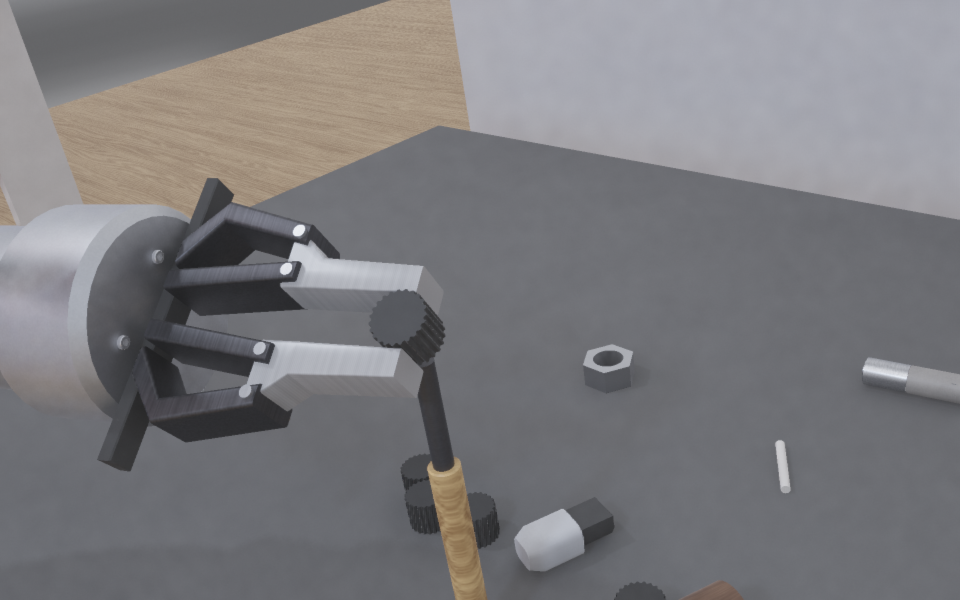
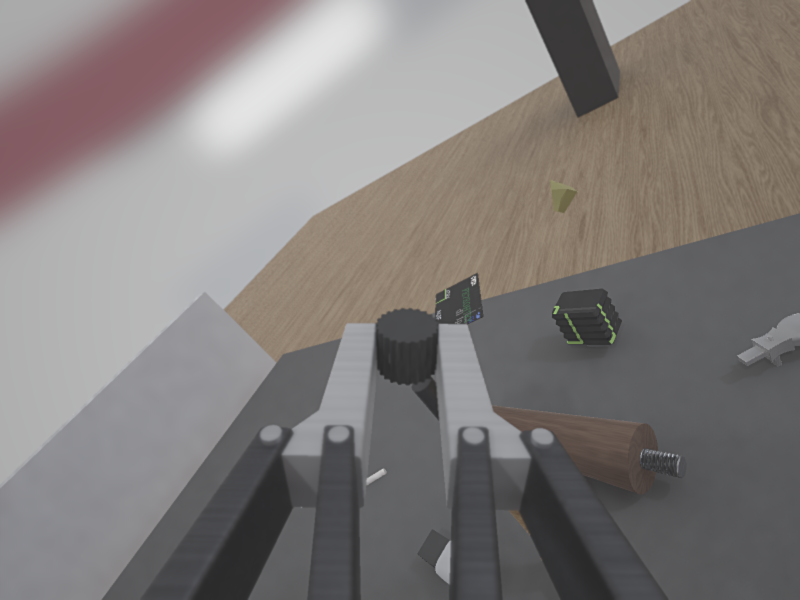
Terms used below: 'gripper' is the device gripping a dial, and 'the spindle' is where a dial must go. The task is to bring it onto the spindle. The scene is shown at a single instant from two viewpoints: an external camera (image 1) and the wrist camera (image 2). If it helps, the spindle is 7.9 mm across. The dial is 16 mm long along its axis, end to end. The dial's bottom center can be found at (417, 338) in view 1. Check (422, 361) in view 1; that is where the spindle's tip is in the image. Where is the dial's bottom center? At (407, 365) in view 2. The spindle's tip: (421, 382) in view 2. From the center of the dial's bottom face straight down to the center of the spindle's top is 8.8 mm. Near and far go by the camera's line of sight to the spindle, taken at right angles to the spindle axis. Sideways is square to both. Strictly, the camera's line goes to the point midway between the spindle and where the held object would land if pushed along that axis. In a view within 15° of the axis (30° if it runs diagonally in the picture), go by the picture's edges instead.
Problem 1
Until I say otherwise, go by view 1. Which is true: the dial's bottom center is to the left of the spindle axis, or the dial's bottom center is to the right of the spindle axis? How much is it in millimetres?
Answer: Left, 0.1 mm
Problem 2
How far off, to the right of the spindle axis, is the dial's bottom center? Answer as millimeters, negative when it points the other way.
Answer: -0.1
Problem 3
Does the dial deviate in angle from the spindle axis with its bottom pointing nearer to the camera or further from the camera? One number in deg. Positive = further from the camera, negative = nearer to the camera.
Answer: 30
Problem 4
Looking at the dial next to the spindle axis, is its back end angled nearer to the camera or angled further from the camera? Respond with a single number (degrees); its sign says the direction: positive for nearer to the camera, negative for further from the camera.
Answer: 30
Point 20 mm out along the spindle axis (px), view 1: (411, 308)
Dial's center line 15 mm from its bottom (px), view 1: (398, 318)
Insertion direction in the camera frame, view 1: [0.15, 0.87, 0.47]
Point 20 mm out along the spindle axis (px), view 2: (387, 341)
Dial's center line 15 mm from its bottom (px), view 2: (407, 327)
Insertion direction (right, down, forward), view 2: [0.56, 0.73, 0.40]
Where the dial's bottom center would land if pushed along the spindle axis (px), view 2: (421, 382)
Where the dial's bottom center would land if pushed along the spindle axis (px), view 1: (422, 361)
